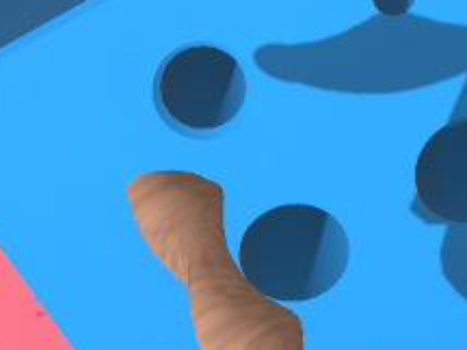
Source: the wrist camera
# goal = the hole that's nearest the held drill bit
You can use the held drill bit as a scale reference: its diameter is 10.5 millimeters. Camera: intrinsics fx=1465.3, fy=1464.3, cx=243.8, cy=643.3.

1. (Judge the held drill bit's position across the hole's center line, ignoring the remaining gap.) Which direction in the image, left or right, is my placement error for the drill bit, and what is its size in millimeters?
Left, 4 mm

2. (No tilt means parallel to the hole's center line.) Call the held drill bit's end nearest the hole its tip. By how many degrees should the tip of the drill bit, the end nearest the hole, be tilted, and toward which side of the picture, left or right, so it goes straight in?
16° to the right

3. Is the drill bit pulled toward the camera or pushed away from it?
pulled

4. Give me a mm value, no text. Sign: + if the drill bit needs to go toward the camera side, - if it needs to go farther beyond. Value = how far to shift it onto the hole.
-1

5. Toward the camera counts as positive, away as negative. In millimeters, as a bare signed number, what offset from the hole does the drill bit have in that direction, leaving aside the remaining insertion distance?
1
